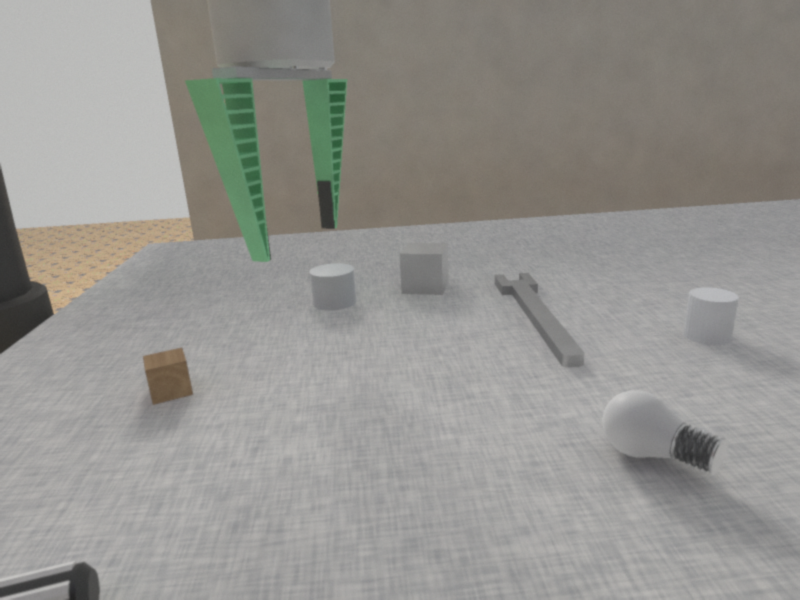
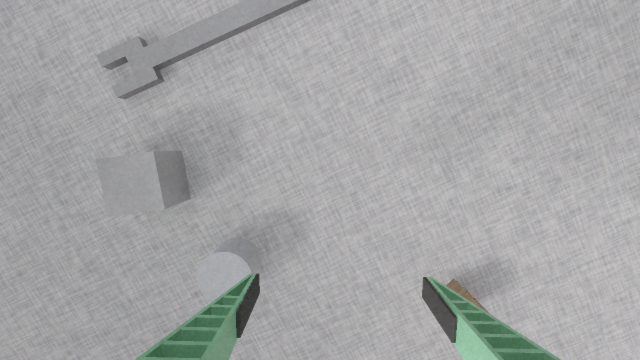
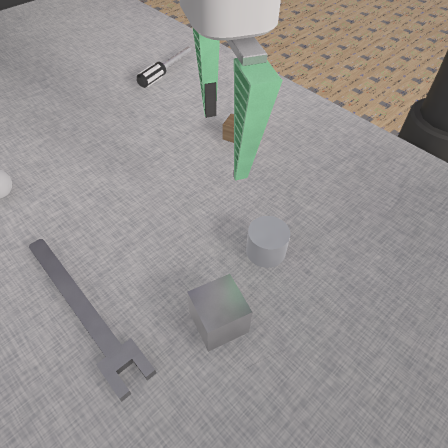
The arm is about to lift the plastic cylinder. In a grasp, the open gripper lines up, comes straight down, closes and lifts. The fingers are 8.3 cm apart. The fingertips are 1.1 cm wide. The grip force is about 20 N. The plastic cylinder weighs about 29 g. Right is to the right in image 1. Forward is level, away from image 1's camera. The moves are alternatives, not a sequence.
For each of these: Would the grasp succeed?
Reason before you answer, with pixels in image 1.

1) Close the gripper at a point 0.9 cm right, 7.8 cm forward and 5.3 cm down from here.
Open fingertips: (307, 296) and (353, 266)
Their height above the table: 2.0 cm
Way in: clear.
The fingers overlap it by 0.9 cm from their tips.
Width at the pads: 3.6 cm
Once gripped, the pads press on it head-on.
Weight: about 29 g
Center of mass: (333, 286), 0.1 cm horizontally from the middle of where it's gripped
The pads can hold that.
Answer: Yes

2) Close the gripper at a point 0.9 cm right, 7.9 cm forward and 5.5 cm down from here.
Open fingertips: (307, 298) and (353, 267)
Their height above the table: 1.8 cm
Way in: clear.
The fingers overlap it by 1.2 cm from their tips.
Width at the pads: 3.7 cm
Once gripped, the pads press on it head-on.
Weight: about 29 g
Center of mass: (333, 286), 0.1 cm horizontally from the middle of where it's gripped
The pads can hold that.
Answer: Yes

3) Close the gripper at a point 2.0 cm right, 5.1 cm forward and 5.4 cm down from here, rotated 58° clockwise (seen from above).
Open fingertips: (289, 296) and (392, 285)
Their height above the table: 1.9 cm
Way in: clear.
Between the pads: nothing. They close 0.3 cm to the side of it.
Answer: No
